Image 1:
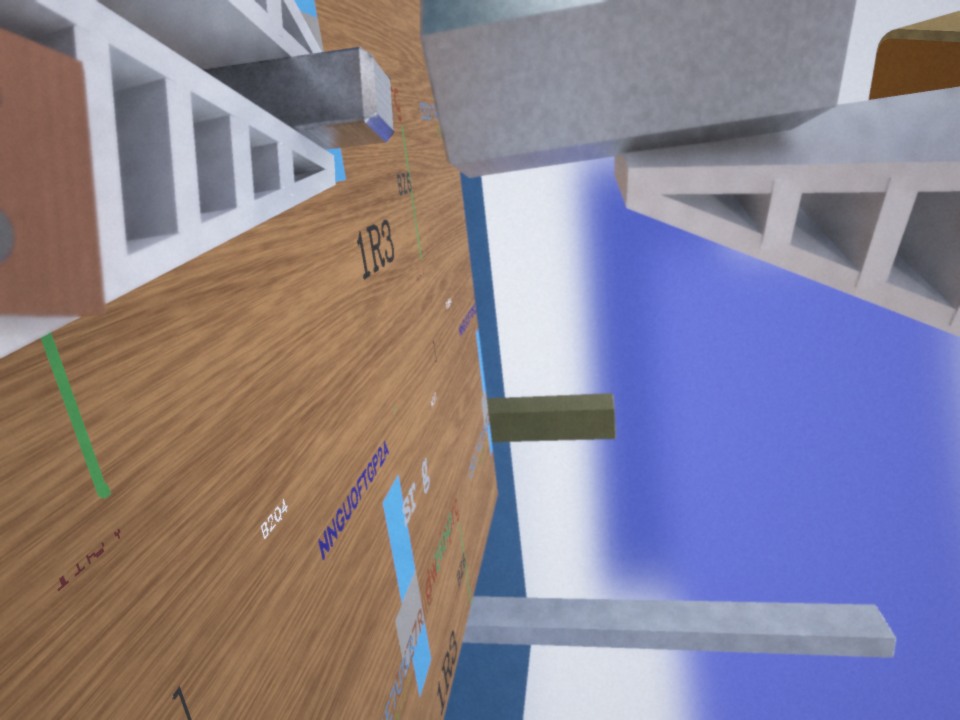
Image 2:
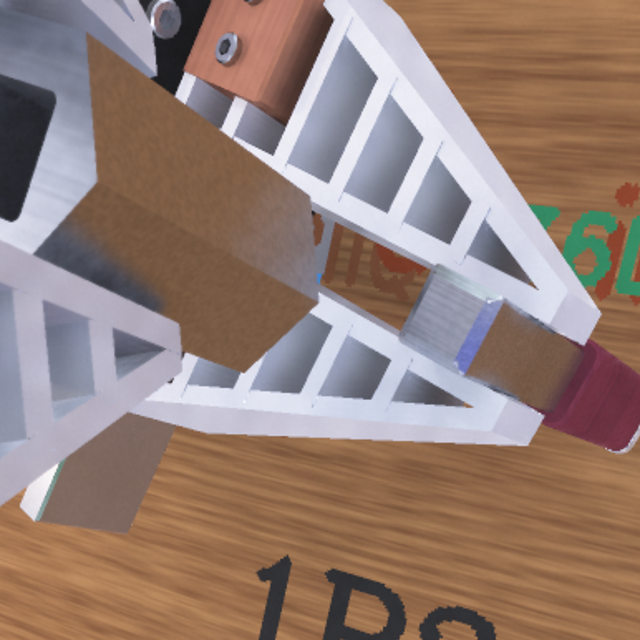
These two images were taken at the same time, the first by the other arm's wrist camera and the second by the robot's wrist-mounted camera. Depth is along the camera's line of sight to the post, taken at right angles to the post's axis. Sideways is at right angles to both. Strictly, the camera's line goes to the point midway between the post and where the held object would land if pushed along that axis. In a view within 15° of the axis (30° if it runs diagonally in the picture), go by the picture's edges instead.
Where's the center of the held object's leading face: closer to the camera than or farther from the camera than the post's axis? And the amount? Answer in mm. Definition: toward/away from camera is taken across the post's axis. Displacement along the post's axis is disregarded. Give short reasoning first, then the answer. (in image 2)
Image 2: leading end at (237, 271), post at (444, 317)
Image 1: leading end at (445, 73), post at (383, 95)
Let g be the gap along the axis, d the offset away from image 2's camera, and s the offset downward in image 2
s ≈ 5.0 mm
In image 2 it looks 21.8 mm out along the axis: 0.44 g + 0.9 d - 0.04 s = 21.8
In image 1 it looks 6.4 mm out along the axis: 0.96 g - 0.26 d - 0.09 s = 6.4
Solving: g = 12.1 mm, d = 18.5 mm
Answer: Farther, 18.5 mm

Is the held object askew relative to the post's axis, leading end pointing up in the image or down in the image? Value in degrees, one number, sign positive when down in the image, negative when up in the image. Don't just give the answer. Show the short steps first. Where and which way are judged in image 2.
Leading end at (237, 271)
30 mm back along its center line: (30, 163)
If it were straight, that would be at (22, 177)
The difference has a component of 16.9 px up in the image
At about 12.96 px/mm, that's 16.9 / 12.96 = 1.3 mm
Its rear end leans asin(1.3 / 30) = 2° that way, so its leading end points down in the image
Answer: 2

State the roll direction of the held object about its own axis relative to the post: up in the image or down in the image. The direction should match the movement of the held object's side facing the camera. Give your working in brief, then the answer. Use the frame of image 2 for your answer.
Across its leading end, its midline runs from (206, 356) to (269, 182)
Matched to the post, that would run from (198, 352) to (278, 186)
So it's rolled about 7° up in the image
Answer: Up
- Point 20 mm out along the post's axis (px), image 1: (534, 76)
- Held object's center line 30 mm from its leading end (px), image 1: (762, 17)
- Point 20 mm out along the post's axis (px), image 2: (359, 271)
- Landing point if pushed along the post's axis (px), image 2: (296, 297)
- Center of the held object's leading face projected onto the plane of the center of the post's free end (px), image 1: (331, 89)

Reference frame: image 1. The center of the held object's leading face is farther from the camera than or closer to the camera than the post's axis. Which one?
Closer

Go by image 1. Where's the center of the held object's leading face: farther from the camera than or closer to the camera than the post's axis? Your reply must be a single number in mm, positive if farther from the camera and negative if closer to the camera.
-19.2

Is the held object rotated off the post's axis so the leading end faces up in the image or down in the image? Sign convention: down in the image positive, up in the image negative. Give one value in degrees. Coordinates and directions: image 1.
2

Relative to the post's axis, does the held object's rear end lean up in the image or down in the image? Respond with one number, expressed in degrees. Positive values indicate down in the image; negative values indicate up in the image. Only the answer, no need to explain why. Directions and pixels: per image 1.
-2
